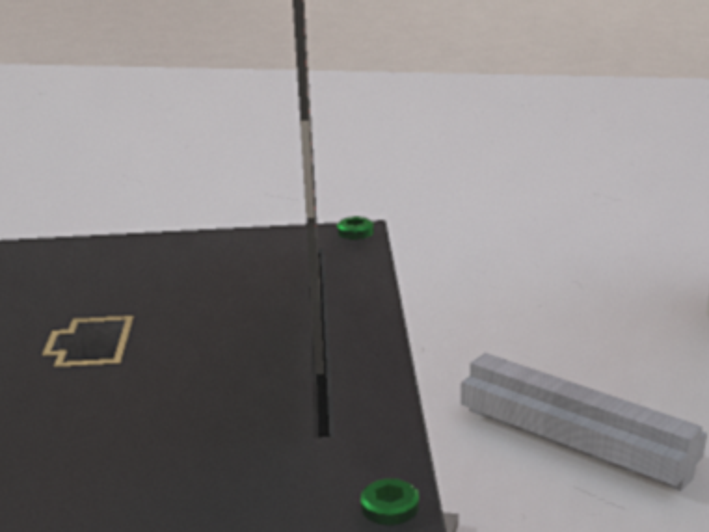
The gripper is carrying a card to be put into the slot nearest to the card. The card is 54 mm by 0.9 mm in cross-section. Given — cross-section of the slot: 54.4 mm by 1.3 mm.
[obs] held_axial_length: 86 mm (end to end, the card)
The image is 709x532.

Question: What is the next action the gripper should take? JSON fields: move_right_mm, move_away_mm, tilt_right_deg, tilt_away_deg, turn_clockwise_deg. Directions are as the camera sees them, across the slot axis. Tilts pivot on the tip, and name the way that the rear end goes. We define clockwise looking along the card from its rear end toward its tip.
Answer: {"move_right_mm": 0.0, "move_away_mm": 0.0, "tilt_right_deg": 0, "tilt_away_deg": 0, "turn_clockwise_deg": 0}
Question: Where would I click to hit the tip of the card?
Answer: (316, 275)
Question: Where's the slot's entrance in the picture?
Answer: (319, 327)
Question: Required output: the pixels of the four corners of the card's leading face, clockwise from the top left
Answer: (310, 206), (316, 206), (323, 368), (315, 369)
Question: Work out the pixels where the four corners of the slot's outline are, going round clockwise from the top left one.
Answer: (312, 252), (320, 252), (329, 430), (318, 430)
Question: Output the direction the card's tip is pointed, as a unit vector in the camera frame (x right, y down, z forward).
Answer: [0.02, 0.83, 0.56]
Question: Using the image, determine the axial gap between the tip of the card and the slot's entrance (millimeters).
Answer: 7.9
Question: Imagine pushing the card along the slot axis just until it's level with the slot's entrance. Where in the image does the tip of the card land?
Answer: (319, 327)
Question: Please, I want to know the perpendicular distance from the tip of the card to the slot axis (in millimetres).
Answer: 0.0
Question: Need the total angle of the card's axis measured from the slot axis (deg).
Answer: 0.4
